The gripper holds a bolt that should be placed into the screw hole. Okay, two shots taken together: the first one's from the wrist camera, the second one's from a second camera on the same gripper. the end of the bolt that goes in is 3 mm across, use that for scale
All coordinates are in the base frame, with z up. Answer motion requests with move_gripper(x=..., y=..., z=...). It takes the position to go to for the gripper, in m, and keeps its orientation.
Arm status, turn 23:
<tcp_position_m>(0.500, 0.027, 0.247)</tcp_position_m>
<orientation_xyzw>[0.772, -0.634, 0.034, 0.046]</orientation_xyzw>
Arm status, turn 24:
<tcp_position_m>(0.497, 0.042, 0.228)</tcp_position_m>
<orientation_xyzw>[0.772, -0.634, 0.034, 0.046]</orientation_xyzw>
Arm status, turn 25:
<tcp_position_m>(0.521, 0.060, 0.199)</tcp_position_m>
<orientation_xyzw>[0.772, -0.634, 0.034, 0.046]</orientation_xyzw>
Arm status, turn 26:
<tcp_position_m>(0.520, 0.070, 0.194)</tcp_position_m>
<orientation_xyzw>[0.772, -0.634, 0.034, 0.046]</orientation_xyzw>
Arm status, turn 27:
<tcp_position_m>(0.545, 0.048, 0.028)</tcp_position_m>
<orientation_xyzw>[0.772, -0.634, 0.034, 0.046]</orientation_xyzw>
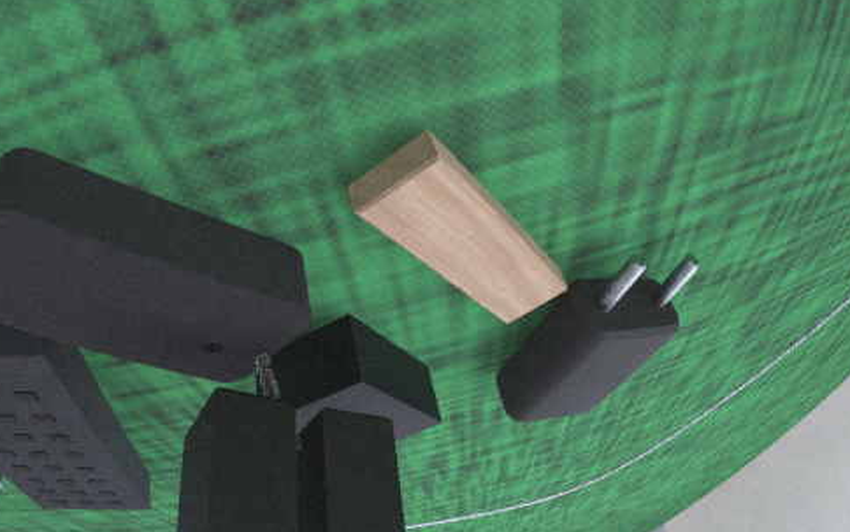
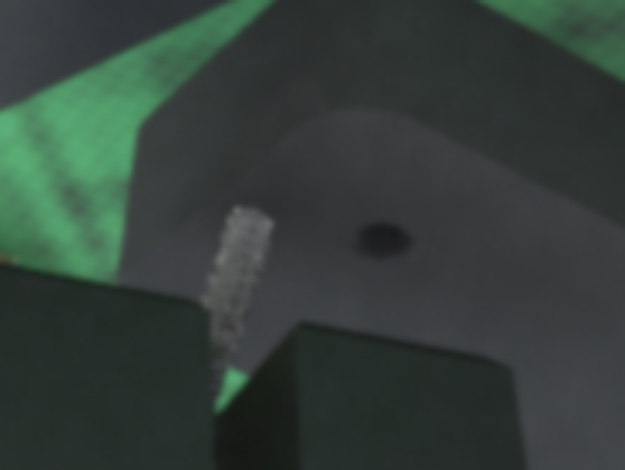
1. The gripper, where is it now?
(0.545, 0.048, 0.028)
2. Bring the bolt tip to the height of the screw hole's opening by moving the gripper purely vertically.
move_gripper(x=0.545, y=0.048, z=0.027)
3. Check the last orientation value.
[0.772, -0.634, 0.034, 0.046]
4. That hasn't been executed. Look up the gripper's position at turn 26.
(0.520, 0.070, 0.194)
